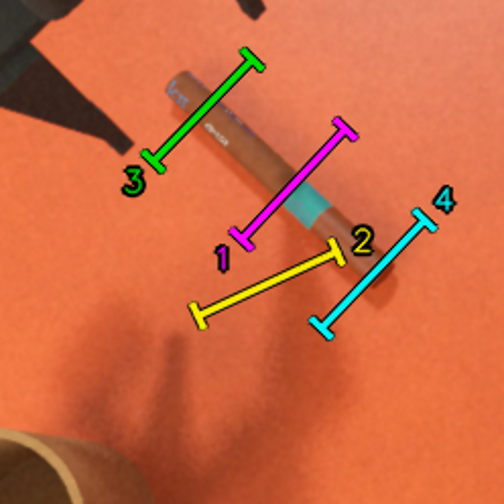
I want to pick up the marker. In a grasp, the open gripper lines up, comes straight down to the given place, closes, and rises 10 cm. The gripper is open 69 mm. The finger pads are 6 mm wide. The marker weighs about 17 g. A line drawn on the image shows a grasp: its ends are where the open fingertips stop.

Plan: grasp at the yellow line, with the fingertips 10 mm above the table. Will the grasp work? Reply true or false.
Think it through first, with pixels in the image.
Open fingertips: (198, 316) and (336, 251)
Way in: a finger hits the marker at (343, 236).
Answer: false
